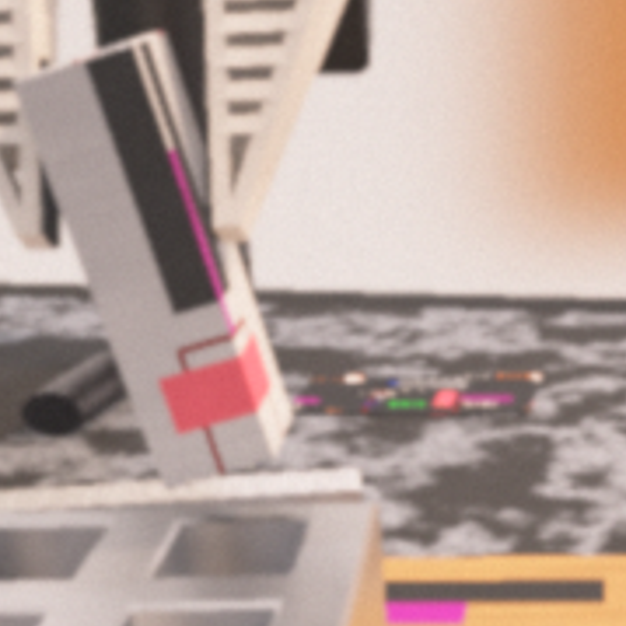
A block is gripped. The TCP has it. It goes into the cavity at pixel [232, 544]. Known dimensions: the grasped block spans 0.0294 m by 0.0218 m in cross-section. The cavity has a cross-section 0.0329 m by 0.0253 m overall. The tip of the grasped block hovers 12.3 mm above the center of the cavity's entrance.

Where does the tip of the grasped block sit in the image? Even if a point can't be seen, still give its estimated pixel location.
[231, 453]
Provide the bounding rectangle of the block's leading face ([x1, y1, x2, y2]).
[168, 419, 290, 490]
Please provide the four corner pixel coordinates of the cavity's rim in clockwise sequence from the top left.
[181, 518], [309, 515], [287, 573], [147, 576]
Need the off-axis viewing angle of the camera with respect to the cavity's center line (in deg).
72 degrees
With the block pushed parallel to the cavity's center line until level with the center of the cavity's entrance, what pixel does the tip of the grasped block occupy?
[237, 514]
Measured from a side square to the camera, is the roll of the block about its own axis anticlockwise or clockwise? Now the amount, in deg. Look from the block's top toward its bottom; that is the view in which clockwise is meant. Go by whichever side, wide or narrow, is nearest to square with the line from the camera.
Clockwise, 13 degrees
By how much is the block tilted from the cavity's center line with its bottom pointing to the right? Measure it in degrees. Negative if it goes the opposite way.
14
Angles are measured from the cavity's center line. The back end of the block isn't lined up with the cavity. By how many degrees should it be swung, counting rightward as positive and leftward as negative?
+14°
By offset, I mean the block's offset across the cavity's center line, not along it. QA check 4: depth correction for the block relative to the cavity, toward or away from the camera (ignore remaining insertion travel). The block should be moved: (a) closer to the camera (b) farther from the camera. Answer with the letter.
a
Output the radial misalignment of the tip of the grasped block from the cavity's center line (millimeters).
19 mm
